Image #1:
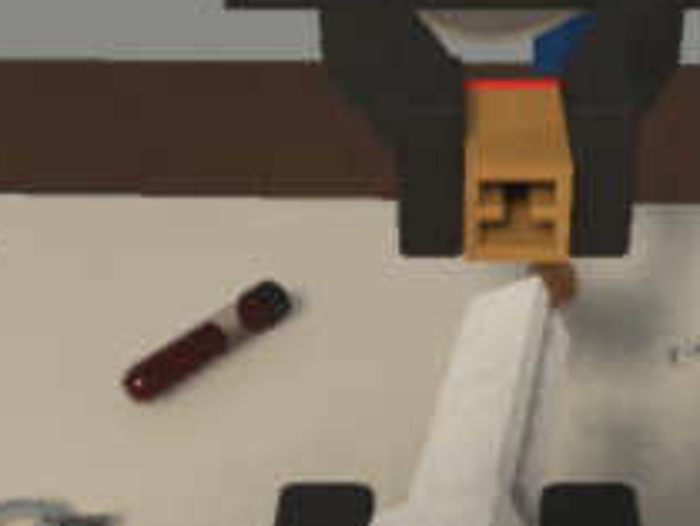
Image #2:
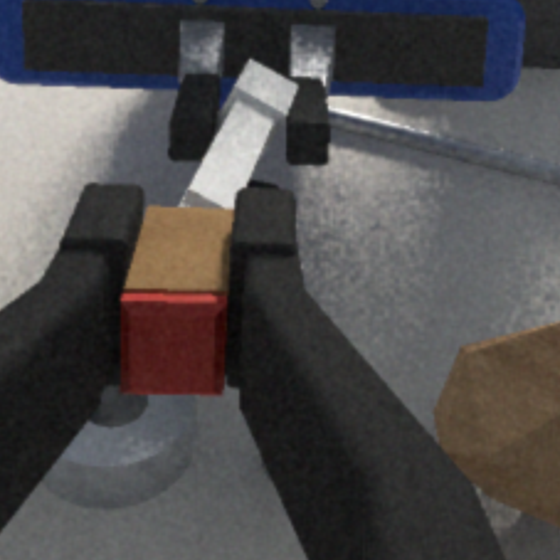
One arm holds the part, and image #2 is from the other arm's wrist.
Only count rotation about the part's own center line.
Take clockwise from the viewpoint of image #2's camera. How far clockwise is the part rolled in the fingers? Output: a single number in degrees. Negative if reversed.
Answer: +26
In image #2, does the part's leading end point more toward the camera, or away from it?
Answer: toward
